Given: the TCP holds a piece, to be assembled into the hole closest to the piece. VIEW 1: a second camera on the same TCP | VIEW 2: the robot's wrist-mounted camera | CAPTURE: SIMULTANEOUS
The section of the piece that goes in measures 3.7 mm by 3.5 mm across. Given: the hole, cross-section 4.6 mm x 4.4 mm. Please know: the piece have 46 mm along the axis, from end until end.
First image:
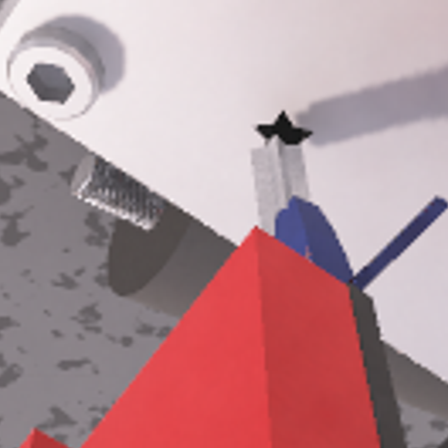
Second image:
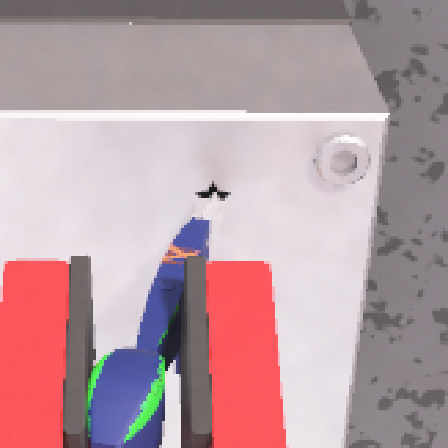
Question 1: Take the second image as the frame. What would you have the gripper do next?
Swing the piece's back end 17 degrees right and 3 degrees towards the camera, pivoting on its leading end. Then slide it straight in.
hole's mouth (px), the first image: (283, 137)
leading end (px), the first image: (275, 153)
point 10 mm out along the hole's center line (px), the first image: (257, 225)
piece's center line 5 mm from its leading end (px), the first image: (283, 201)
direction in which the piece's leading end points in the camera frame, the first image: [-0.07, -0.79, 0.61]
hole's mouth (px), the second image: (212, 198)
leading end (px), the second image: (214, 203)
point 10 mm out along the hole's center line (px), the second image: (217, 237)
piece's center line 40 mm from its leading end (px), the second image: (122, 420)
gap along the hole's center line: 1.8 mm
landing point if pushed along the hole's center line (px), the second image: (213, 197)
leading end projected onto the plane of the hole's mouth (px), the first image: (280, 137)

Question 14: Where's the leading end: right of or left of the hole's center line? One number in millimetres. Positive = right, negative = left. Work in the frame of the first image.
-0.2
